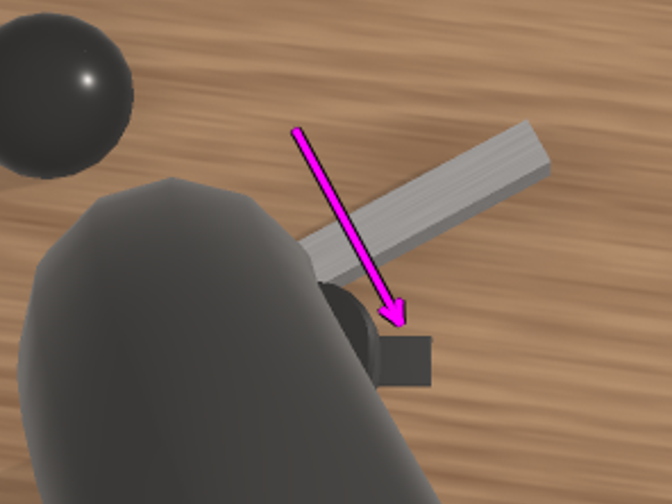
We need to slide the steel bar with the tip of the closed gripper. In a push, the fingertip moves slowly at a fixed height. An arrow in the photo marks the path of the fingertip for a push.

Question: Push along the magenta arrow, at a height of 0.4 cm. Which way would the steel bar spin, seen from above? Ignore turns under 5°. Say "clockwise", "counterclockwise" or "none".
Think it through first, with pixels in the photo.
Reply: The push goes from (296, 131) to (399, 322).
In the photo, it goes mostly down.
The center of mass is at (406, 218). Projected to the push's height, it's at (407, 222).
The push's line passes left of the center of mass.
Pushing down, left of the center of mass, turns it counterclockwise.
Answer: counterclockwise
